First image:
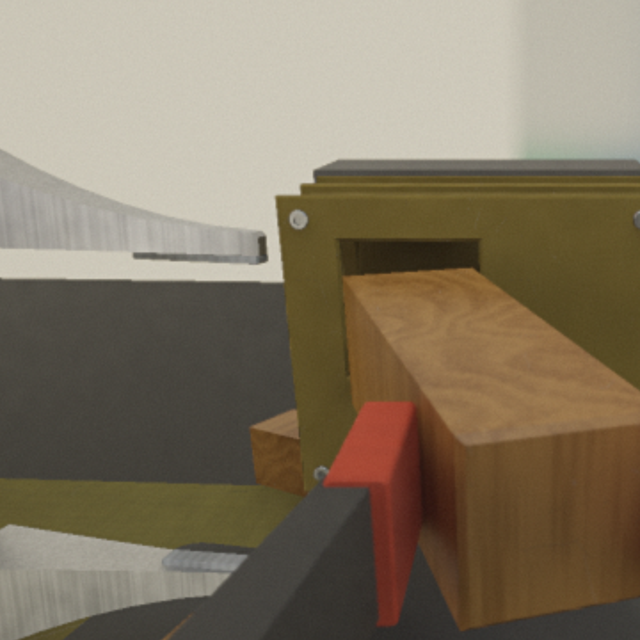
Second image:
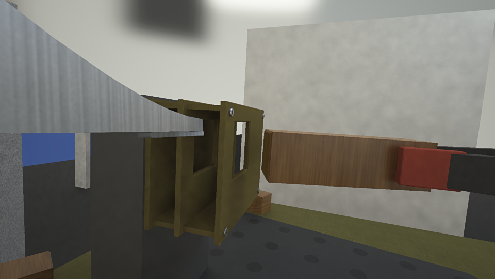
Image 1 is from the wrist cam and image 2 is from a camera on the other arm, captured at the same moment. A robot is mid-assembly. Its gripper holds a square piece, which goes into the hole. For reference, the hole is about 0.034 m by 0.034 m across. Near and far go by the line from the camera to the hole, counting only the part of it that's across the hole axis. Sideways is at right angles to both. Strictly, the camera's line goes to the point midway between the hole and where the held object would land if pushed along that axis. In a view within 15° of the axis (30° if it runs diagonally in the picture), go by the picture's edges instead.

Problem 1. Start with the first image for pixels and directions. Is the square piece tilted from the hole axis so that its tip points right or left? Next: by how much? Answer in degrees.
left, 17°
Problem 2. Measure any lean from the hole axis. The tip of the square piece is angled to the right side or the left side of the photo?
It is angled to the left side.
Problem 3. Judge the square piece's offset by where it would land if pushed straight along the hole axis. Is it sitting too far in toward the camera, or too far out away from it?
Too far out away from it
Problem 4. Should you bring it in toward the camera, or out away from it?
In toward the camera
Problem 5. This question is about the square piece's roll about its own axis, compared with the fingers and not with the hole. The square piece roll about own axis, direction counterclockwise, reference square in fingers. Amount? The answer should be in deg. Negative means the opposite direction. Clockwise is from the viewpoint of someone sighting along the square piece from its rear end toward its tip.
0
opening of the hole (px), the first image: (412, 310)
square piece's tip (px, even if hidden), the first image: (410, 334)
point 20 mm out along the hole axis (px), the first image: (401, 331)
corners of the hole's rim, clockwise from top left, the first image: (338, 242), (478, 242), (481, 376), (349, 376)
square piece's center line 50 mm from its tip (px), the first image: (466, 403)
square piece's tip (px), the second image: (265, 153)
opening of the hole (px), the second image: (242, 148)
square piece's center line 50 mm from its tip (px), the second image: (341, 158)
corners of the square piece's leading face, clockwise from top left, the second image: (264, 130), (270, 133), (266, 180), (261, 169)
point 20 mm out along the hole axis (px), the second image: (272, 151)
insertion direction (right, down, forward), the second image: [-0.96, -0.08, 0.27]
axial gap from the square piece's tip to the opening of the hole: 15.3 mm
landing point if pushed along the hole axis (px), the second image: (242, 151)
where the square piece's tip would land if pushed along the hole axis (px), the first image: (418, 318)
